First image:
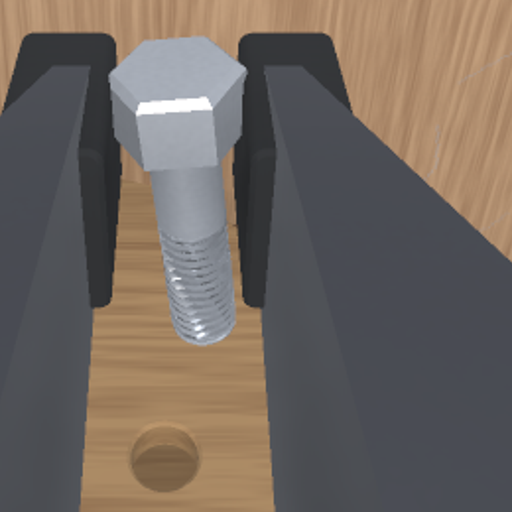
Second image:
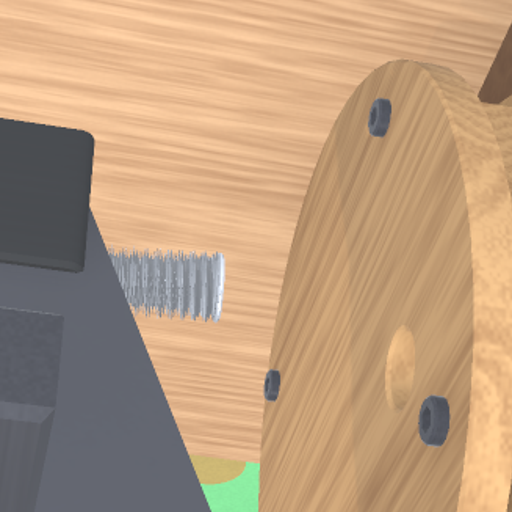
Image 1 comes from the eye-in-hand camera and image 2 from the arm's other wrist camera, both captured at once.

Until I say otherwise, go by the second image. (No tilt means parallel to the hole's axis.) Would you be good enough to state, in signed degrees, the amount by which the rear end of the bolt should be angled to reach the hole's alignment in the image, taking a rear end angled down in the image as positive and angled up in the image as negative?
-3°

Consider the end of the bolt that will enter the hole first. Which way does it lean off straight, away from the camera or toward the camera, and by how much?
Toward the camera, 5°

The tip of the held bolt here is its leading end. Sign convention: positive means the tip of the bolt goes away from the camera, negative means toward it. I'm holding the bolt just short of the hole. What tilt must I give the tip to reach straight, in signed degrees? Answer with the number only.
5

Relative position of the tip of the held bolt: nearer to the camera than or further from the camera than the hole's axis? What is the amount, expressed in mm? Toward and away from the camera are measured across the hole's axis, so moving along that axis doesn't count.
Nearer, 1.0 mm

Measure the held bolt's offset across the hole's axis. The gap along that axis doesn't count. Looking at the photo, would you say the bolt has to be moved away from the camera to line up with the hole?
Yes

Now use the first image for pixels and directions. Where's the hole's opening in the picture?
(164, 455)

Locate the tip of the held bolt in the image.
(204, 320)

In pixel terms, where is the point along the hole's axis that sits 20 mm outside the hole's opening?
(163, 357)

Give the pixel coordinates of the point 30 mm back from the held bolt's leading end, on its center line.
(180, 126)

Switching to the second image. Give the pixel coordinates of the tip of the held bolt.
(220, 287)

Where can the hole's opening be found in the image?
(399, 368)

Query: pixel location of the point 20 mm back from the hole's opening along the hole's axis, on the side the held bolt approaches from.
(227, 346)

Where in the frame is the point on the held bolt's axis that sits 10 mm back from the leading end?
(130, 281)

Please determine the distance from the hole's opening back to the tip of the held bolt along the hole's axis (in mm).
21.7 mm

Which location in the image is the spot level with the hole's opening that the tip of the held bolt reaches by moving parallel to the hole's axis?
(408, 313)

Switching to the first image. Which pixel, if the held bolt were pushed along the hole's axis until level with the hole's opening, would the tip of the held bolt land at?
(201, 426)

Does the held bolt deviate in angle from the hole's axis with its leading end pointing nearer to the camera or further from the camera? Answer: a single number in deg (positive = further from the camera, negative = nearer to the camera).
-1

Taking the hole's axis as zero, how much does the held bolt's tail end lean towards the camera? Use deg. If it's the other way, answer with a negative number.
-1

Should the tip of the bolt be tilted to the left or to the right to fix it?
The tip should be tilted to the left.

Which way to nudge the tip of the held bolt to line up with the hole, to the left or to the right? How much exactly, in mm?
Left, 4.9 mm

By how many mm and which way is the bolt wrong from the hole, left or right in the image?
4.9 mm right
